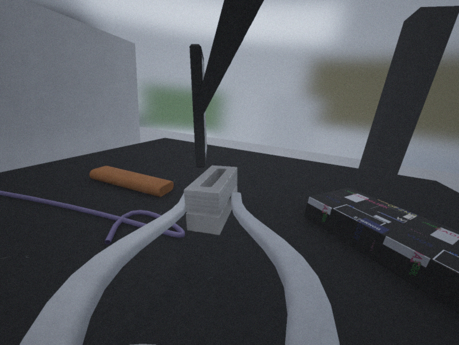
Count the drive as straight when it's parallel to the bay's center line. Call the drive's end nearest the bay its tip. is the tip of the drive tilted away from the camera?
yes
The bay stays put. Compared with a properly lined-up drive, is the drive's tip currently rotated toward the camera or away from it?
The tip is rotated 2° away from the camera.
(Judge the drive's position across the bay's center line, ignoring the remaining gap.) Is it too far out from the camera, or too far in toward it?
Too far out from the camera, 3.7 mm.
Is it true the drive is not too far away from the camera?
No
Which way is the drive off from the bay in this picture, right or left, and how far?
Left, 8.6 mm
